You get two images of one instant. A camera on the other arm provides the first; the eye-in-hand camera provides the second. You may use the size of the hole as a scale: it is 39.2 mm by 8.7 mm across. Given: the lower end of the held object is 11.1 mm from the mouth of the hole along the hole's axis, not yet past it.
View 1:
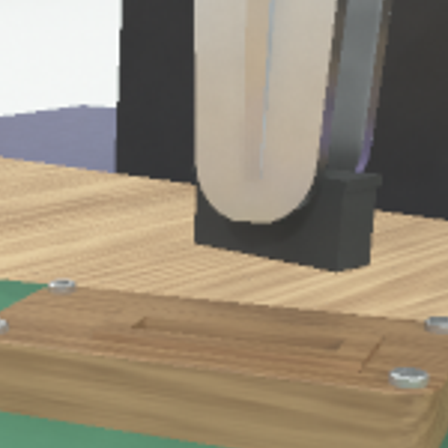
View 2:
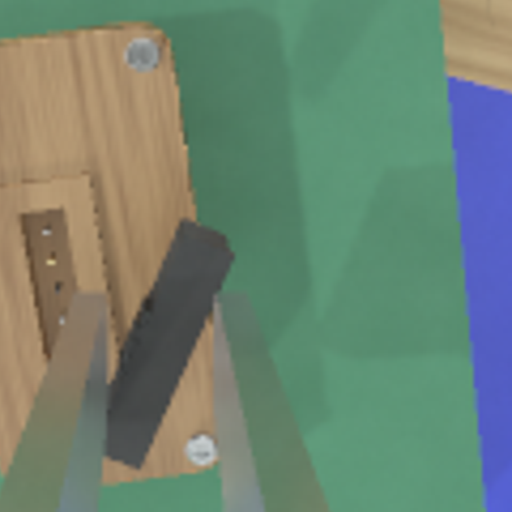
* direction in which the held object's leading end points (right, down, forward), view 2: [-0.01, -0.17, 0.98]
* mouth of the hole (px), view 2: [58, 308]
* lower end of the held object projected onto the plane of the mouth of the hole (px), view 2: [161, 302]
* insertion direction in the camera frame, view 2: [-0.01, -0.21, 0.98]
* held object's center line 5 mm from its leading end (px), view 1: [277, 229]
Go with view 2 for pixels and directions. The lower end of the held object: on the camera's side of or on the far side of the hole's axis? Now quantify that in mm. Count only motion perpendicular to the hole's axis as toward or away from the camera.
4.4 mm to the camera's side
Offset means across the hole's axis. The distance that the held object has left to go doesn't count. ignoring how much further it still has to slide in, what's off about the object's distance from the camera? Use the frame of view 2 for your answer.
it's too close
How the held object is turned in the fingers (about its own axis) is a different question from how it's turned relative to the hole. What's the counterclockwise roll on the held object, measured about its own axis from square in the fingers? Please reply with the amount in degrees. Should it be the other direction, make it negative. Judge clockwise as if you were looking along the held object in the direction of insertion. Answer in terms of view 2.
-22.8
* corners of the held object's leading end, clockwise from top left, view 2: [182, 216], [225, 234], [142, 424], [99, 407]
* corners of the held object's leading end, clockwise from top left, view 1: [193, 244], [224, 238], [369, 266], [336, 273]
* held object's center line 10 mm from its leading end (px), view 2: [161, 340]
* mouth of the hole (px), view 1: [235, 333]
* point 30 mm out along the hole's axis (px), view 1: [248, 173]
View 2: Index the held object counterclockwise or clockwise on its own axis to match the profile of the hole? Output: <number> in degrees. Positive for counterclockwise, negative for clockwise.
31.1
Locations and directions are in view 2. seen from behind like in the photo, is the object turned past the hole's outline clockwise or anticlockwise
clockwise
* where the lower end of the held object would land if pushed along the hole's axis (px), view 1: [271, 308]
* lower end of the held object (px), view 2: [161, 322]
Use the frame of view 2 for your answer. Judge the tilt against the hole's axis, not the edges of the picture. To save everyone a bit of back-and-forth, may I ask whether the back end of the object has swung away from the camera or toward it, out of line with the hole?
Toward
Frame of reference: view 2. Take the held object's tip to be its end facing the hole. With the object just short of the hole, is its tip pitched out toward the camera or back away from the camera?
Back away from the camera
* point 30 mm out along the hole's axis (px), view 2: [40, 370]
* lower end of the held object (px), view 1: [276, 254]
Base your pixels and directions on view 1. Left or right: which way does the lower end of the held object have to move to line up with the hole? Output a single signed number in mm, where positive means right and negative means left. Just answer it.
-6.4
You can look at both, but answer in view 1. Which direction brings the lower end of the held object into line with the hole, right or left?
left
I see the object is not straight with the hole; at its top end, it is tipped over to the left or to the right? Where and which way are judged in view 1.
It is tipped to the left.
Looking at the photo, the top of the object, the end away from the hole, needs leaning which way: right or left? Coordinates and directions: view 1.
right
